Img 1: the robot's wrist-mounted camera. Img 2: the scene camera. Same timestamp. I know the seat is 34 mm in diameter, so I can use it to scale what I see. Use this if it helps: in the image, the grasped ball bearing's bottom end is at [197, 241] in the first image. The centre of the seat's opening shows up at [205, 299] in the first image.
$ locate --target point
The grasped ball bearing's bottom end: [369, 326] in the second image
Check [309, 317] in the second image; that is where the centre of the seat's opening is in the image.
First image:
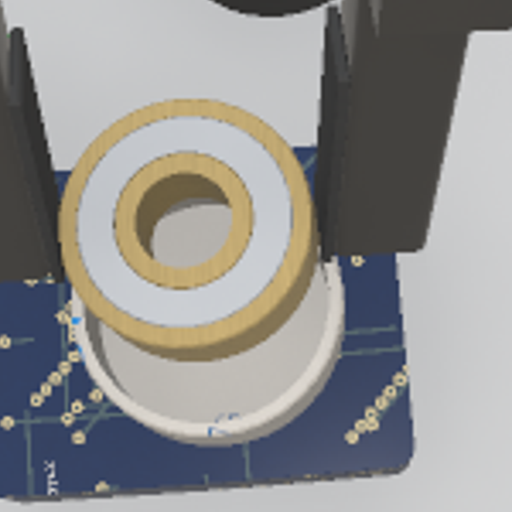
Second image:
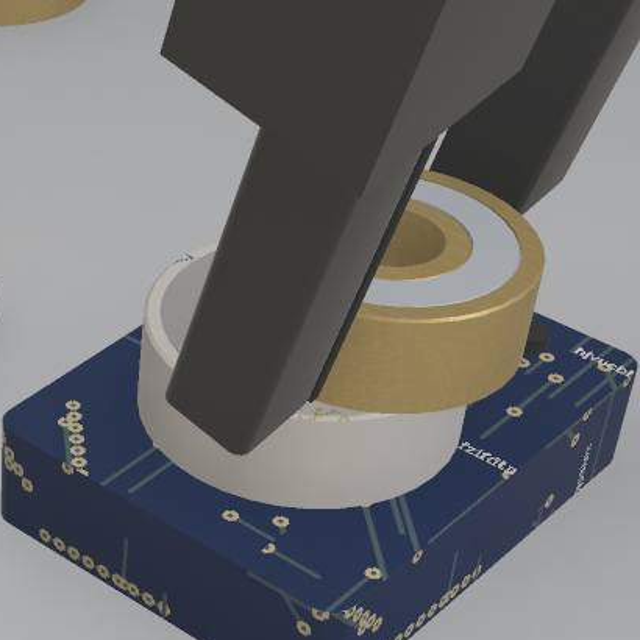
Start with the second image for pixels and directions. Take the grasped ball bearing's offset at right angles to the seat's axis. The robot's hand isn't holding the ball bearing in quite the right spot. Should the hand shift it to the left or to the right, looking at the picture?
It should shift it to the left.
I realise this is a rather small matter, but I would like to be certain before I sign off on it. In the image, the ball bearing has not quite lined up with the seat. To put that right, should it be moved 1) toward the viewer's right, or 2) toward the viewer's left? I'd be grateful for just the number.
2
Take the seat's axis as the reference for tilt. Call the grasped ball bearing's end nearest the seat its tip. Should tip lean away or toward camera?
away
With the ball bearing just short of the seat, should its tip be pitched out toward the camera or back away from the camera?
Back away from the camera
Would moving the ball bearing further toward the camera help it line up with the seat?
No
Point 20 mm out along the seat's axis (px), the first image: [185, 266]
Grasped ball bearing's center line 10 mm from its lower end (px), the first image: [185, 223]
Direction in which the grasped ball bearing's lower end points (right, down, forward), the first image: [0.12, 0.24, 0.96]
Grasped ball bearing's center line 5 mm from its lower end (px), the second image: [376, 288]
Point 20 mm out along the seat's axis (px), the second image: [330, 164]
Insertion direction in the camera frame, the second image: [0.02, 0.78, 0.63]
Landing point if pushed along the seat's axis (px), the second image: [366, 344]
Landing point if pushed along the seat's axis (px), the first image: [199, 246]
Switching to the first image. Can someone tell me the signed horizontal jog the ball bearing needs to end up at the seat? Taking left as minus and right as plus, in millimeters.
+0.8 mm
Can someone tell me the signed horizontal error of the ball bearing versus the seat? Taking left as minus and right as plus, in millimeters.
-0.8 mm
